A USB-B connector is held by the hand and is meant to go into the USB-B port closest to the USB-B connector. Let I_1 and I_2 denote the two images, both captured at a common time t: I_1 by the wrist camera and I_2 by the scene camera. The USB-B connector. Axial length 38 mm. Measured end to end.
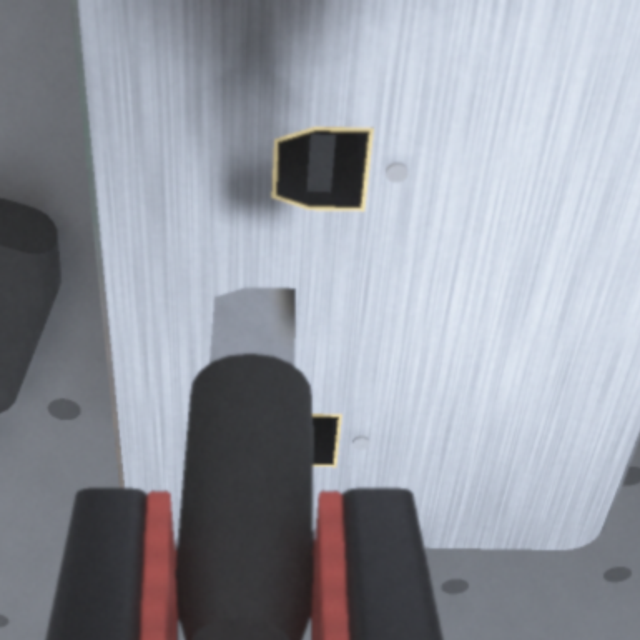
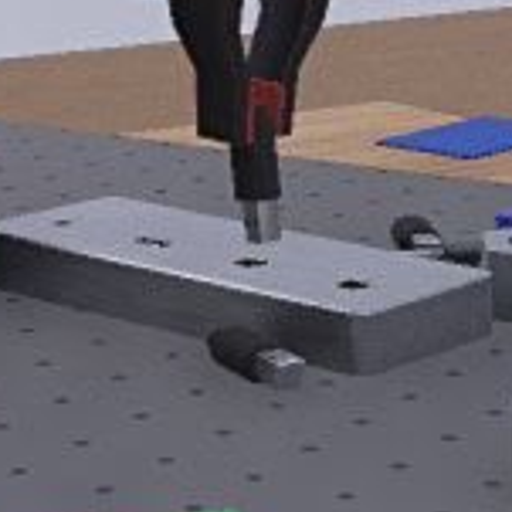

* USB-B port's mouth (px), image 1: x=321, y=169
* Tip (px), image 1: x=254, y=320
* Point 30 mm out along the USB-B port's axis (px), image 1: x=330, y=428
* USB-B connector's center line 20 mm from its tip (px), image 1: x=248, y=476
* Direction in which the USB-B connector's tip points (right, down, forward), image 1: [0.03, -0.73, 0.68]
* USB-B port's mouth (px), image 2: x=249, y=263
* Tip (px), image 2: x=262, y=241
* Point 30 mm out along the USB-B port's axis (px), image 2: x=249, y=159
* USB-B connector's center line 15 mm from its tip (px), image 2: x=257, y=188
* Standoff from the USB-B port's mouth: 9 mm
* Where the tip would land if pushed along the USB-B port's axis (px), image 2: x=262, y=272
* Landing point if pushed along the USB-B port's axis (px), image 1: x=255, y=253
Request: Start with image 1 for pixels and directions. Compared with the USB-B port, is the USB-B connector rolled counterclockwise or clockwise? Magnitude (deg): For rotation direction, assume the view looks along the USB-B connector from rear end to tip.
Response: 1 degree counterclockwise
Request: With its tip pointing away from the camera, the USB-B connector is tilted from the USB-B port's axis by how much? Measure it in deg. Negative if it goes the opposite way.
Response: +7
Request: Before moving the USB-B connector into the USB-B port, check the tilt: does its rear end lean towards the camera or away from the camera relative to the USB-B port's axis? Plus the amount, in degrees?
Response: 7 degrees towards
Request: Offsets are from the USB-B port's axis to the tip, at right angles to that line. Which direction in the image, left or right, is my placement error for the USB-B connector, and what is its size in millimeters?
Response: Left, 6 mm
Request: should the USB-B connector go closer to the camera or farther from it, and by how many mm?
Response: closer to the camera, 10 mm
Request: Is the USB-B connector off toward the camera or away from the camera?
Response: away from the camera
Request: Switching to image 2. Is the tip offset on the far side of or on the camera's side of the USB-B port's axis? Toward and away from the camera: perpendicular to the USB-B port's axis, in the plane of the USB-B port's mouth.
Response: Camera's side
